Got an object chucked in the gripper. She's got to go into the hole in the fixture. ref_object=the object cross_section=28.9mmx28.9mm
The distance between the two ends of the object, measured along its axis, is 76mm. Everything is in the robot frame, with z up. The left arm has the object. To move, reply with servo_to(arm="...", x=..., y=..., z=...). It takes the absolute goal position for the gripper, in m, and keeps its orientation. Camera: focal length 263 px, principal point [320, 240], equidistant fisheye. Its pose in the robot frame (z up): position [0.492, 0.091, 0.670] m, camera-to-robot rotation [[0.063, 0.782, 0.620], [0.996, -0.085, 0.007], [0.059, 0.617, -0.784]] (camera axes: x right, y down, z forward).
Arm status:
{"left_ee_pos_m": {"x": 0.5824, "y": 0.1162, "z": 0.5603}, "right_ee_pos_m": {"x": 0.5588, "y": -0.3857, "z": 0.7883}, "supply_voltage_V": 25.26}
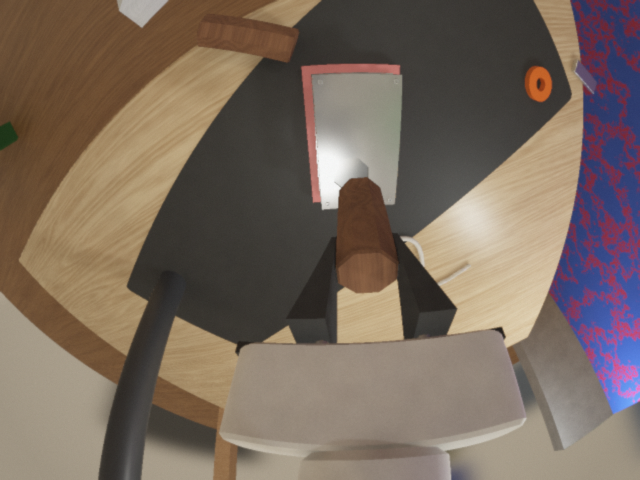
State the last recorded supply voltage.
25.26 V

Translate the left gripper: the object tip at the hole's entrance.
servo_to(arm="left", x=0.5854, y=0.1169, z=0.5182)
